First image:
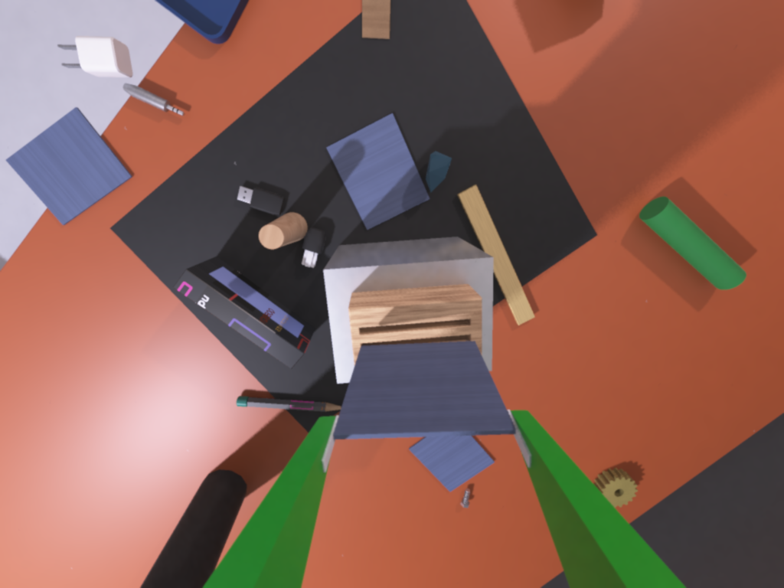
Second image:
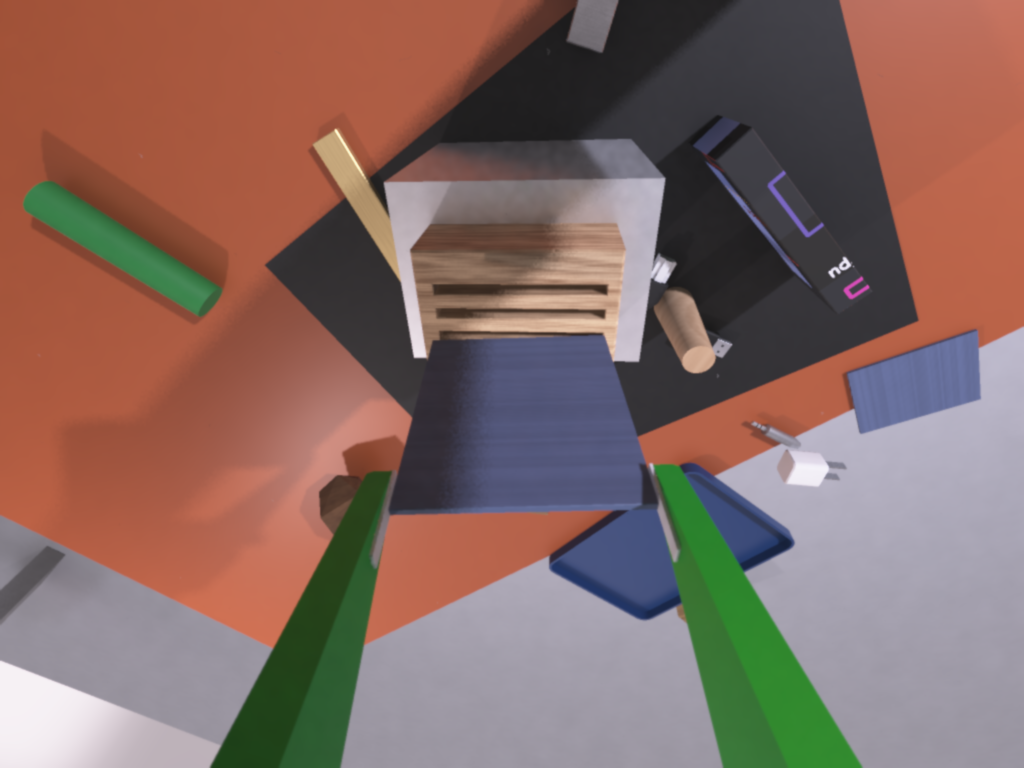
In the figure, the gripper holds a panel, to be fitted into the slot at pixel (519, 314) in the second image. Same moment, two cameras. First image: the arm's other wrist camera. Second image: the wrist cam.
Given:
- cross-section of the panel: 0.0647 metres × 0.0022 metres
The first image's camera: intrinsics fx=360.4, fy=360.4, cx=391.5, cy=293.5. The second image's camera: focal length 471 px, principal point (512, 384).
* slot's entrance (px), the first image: (416, 342)
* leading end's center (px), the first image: (417, 345)
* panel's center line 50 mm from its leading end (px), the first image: (420, 390)
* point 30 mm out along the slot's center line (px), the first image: (422, 365)
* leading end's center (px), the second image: (518, 339)
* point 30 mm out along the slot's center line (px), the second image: (513, 353)
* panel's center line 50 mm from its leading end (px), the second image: (520, 427)
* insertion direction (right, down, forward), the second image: [0.08, -0.57, 0.82]
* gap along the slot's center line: 13.2 mm
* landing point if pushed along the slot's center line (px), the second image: (520, 323)
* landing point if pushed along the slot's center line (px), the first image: (414, 336)

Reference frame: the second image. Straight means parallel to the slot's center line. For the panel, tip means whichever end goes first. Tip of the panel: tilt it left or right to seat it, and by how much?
Right by 5.1°

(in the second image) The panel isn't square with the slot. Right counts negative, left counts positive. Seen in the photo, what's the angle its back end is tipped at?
-5.1°

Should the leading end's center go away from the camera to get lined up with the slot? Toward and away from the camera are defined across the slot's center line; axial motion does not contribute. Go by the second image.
no

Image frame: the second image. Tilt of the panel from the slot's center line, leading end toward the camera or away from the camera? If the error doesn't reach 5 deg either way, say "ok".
ok
